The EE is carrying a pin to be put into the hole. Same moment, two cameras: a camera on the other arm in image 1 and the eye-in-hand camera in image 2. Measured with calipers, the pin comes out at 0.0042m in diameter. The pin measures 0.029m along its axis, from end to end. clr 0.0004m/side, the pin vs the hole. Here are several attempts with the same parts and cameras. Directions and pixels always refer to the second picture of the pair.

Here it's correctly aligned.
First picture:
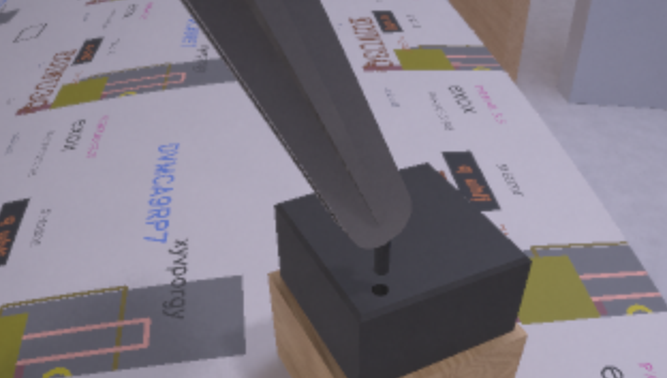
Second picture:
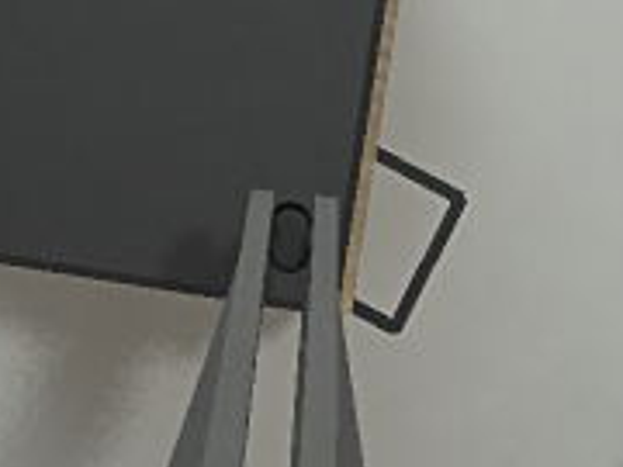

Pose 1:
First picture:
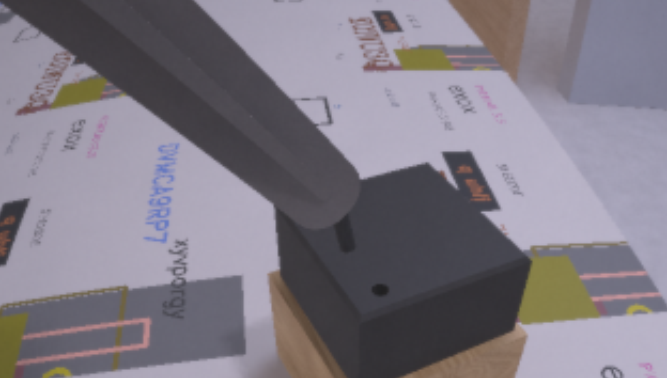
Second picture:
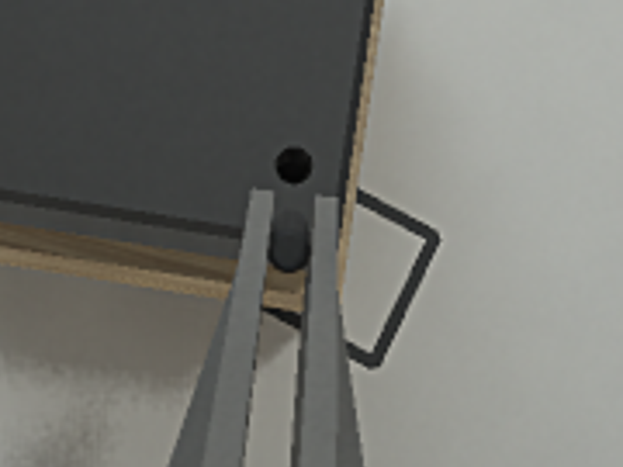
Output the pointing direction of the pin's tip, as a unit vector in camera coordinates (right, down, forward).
[-0.04, 0.15, 0.99]
